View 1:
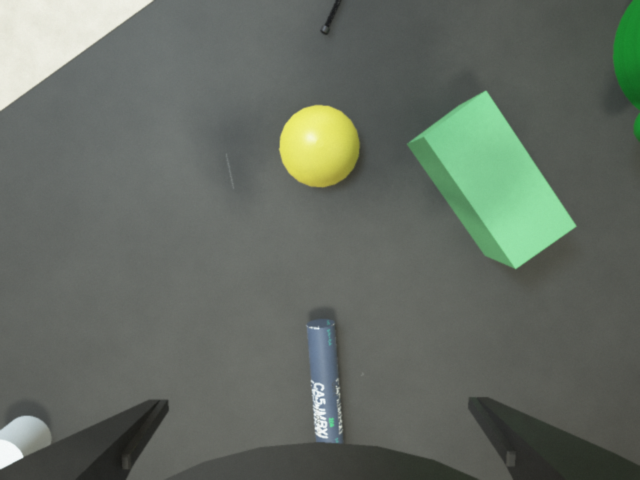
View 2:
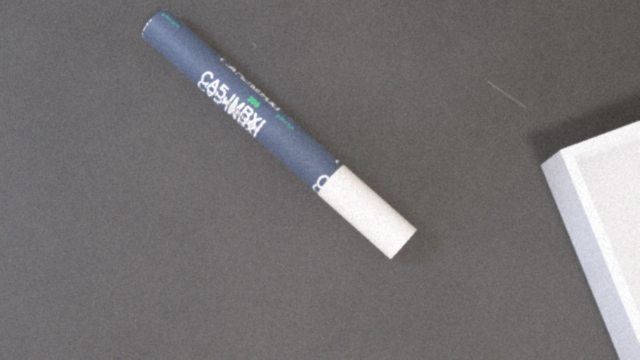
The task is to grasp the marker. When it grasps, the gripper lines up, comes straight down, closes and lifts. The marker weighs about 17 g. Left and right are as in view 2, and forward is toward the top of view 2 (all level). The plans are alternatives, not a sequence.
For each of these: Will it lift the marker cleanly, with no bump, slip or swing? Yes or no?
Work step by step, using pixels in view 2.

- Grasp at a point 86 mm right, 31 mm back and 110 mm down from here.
Open fingertips: (258, 156) and (419, 5)
Their height above the table: 8 mm
Way in: clear.
The fingers overlap it by 8 mm from their tips.
Width at the pads: 15 mm
Once gripped, the pads press on it head-on.
Weight: about 17 g
Center of mass: (278, 132), 1 mm horizontally from the middle of where it's gripped
The pads can hold that.
Answer: Yes

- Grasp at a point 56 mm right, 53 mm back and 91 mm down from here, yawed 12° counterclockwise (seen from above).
Open fingertips: (196, 219) and (330, 28)
Their height above the table: 26 mm
Way in: clear.
Between the pads: nothing. They close 10 mm short of it.
Answer: No

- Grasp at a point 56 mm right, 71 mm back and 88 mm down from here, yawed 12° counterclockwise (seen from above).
Open fingertips: (196, 264) and (331, 69)
Their height above the table: 29 mm
Way in: clear.
Between the pads: nothing. They close 13 mm short of it.
Answer: No

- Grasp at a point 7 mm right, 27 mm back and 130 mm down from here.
Open fingertips: (81, 156) and (238, 12)
Their height above the table: -12 mm
Way in: a finger hits the table at (234, 0).
Answer: No
